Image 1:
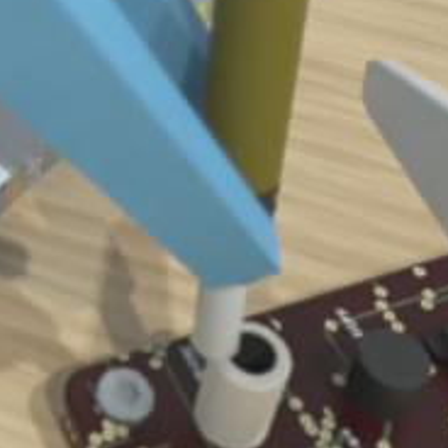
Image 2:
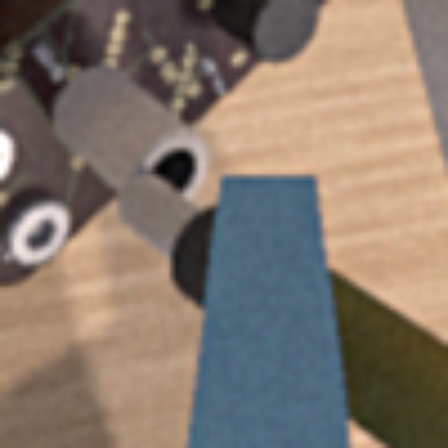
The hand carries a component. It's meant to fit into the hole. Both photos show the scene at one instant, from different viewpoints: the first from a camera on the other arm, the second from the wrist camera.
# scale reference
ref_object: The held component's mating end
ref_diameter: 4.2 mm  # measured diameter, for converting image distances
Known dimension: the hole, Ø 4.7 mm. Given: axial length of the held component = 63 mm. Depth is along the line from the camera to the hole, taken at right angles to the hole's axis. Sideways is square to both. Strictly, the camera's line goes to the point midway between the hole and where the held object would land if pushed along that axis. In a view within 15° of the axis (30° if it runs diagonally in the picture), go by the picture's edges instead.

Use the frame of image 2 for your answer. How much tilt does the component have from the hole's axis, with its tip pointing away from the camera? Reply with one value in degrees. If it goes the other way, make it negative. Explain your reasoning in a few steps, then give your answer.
If it were straight, the component would be seen about 47° from end-on
It's seen about 36° from end-on
Its back end leans 47 - 36 = 11° nearer to the camera, so its tip points further from the camera
Answer: 11

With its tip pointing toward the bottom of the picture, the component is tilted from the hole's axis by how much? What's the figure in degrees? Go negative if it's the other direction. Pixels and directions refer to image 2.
4

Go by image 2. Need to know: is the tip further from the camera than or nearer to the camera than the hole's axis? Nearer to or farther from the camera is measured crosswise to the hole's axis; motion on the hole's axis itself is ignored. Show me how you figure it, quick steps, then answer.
Image 2: tip at [139, 200], hole at [172, 175]
Image 1: tip at [214, 343], hole at [251, 353]
Let g be the gap along the axis, d the offset away from image 2's camera, and s the offset downward in image 2
s ≈ 3.0 mm
In image 2 it looks -0.7 mm out along the axis: 0.73 g + 0.68 d - 0.01 s = -0.7
In image 1 it looks -0.5 mm out along the axis: 0.56 g - 0.47 d - 0.68 s = -0.5
Solving: g = 1.0 mm, d = -2.1 mm
Answer: nearer
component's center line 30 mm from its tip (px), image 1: [250, 77]
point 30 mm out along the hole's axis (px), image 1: [322, 140]
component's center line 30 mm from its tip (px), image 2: [378, 368]
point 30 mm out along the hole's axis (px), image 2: [432, 400]
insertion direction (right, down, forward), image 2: [-0.59, -0.33, 0.73]
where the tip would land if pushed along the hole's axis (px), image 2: [131, 194]
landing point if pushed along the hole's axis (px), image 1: [212, 349]
